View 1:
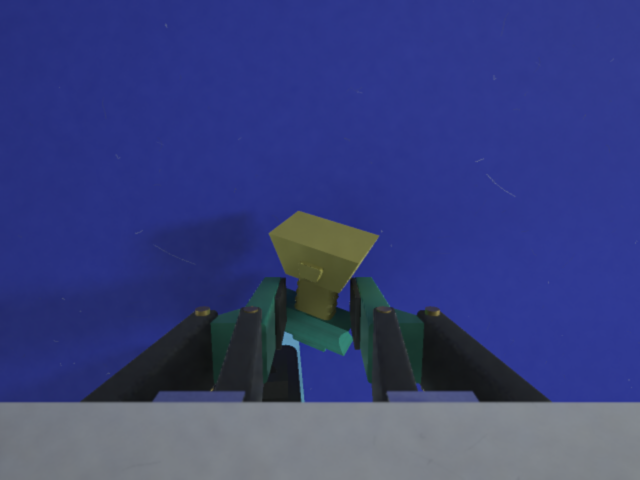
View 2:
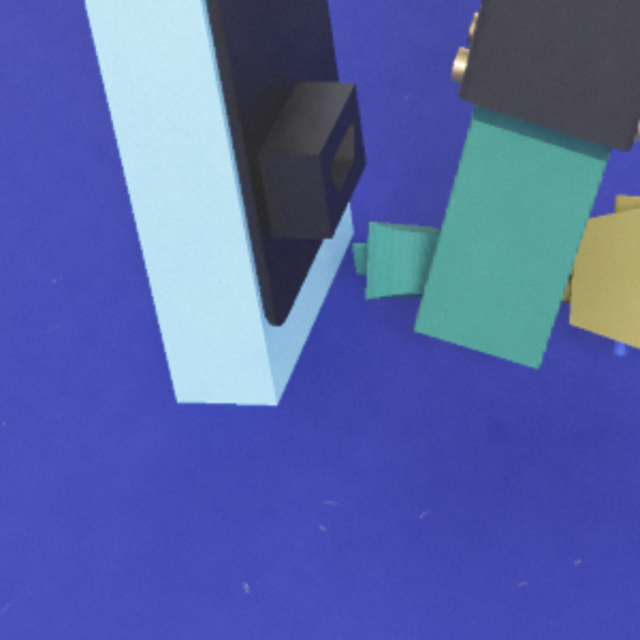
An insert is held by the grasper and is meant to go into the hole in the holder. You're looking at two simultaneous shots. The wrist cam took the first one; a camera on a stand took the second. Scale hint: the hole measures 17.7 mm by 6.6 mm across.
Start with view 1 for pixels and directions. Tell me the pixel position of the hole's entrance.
x=256, y=368
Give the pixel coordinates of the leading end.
x=310, y=342
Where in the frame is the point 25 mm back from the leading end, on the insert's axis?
x=316, y=297
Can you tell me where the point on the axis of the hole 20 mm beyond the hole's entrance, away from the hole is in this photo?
x=255, y=334
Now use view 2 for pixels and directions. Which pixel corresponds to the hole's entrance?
x=344, y=159
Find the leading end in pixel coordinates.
x=367, y=259
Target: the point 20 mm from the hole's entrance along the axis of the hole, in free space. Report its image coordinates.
x=456, y=161
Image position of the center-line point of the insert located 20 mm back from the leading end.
x=484, y=266
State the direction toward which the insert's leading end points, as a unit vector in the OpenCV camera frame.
[-0.98, -0.09, 0.20]
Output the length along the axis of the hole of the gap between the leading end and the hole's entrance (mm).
8.9
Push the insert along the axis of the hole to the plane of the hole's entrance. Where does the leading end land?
x=315, y=257
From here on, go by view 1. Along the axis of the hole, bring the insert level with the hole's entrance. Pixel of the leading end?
x=309, y=356
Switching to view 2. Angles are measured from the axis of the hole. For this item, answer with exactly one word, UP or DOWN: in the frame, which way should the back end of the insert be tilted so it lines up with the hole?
UP
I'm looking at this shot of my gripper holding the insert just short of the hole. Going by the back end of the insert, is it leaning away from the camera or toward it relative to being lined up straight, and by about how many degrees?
Toward the camera, 4°
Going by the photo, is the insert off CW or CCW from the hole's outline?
It's off 31° CW.
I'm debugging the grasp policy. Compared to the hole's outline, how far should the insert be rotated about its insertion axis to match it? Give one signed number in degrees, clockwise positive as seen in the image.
-31°
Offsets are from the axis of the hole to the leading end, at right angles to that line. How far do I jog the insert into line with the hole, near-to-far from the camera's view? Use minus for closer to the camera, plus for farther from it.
+18.4 mm
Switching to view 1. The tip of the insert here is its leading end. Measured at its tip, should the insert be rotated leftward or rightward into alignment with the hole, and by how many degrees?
Rightward, 4°
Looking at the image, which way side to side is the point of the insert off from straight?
Left
